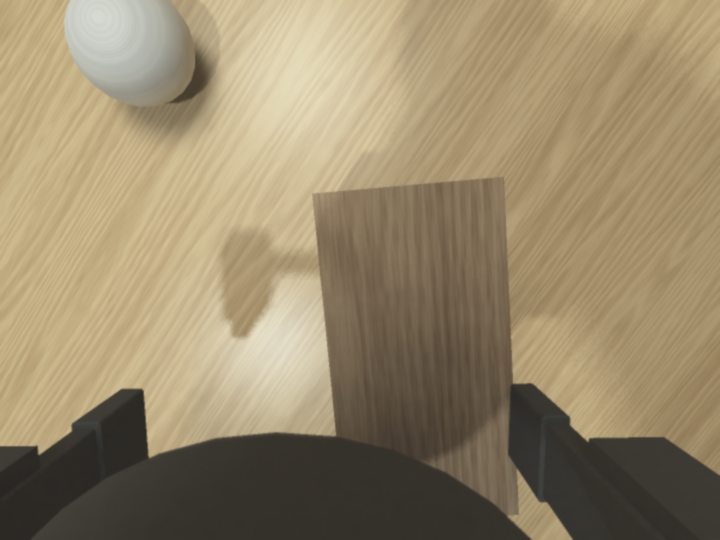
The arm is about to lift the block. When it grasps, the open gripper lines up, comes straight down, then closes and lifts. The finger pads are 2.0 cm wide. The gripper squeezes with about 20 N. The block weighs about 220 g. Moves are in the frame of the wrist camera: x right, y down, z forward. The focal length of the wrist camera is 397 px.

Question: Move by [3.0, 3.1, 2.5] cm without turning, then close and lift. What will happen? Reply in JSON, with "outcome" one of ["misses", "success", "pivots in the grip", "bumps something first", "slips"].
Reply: {"outcome": "success"}
